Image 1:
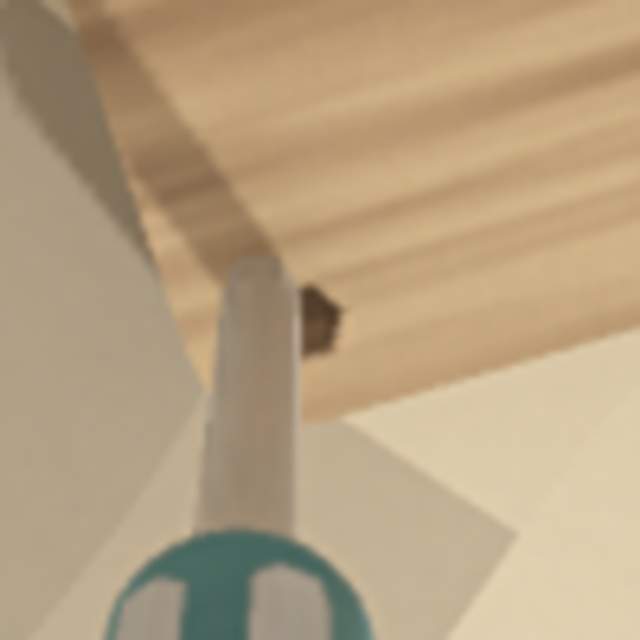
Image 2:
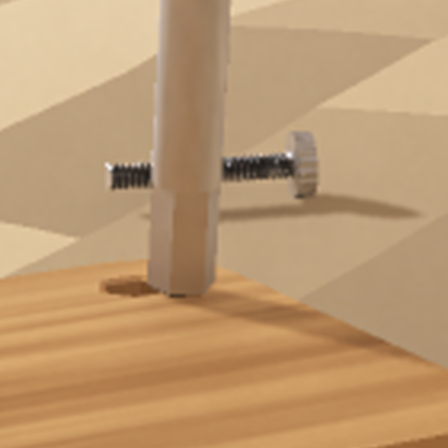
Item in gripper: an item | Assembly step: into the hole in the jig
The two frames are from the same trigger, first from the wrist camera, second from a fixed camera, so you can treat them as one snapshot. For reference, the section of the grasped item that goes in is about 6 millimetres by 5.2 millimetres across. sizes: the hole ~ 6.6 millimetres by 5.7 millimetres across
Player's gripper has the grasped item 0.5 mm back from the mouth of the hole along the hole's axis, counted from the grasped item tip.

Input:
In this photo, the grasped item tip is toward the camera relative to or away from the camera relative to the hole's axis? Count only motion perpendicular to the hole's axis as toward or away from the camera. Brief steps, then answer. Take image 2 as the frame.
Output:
Image 2: leading end at (180, 286), hole at (136, 285)
Image 1: leading end at (260, 288), hole at (302, 323)
Let g be the gap along the axis, d the offset away from image 2's camera, and s the offset to the right in image 2
s ≈ 3.8 mm
In image 2 it looks -0.2 mm out along the axis: 0.96 g + 0.26 d = -0.2
In image 1 it looks -3.0 mm out along the axis: 0.37 g + 0.89 d - 0.26 s = -3.0
Solving: g = 0.5 mm, d = -2.4 mm
=> toward
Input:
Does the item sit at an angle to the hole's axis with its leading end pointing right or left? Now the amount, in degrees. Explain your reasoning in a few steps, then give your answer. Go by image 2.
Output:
Leading end at (180, 286)
20 mm back along its center line: (192, 71)
If it were straight, that would be at (177, 62)
The difference has a component of 14.4 px right
At about 11.71 px/mm, that's 14.4 / 11.71 = 1.2 mm
Its tail end leans asin(1.2 / 20) = 3° that way, so its leading end points left
=> 3° left
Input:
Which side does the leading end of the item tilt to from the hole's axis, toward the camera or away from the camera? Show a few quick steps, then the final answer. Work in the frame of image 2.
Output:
If it were straight, the item would be seen about 75° from end-on
It's seen about 67° from end-on
Its tail end leans 75 - 67 = 8° toward the camera, so its leading end points away from the camera
=> away
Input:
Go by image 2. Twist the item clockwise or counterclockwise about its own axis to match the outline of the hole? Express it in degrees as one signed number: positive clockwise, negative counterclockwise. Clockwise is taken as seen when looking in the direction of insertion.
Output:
-18
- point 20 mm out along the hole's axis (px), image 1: (312, 425)
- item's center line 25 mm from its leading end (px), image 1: (256, 366)
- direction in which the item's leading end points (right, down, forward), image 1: [0.04, -0.42, 0.91]
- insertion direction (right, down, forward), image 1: [0.00, -0.54, 0.84]
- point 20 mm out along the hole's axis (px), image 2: (132, 63)
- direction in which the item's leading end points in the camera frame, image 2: [-0.09, 0.93, 0.35]
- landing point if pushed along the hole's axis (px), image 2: (181, 292)
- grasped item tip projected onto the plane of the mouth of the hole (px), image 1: (260, 286)
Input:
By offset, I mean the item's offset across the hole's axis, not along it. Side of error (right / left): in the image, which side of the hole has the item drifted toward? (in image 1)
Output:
Left
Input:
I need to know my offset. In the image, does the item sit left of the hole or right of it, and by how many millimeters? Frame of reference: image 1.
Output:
Left of it, 3.0 mm
